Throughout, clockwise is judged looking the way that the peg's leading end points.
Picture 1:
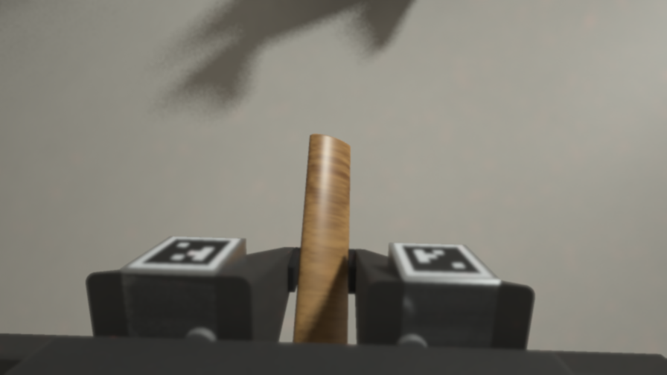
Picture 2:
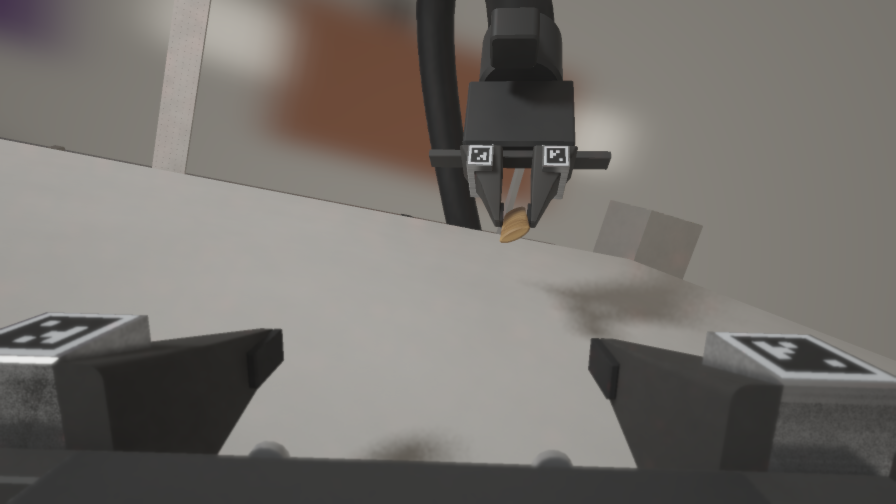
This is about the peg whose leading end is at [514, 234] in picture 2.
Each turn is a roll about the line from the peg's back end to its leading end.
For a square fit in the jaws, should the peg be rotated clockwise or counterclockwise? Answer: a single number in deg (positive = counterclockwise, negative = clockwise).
27
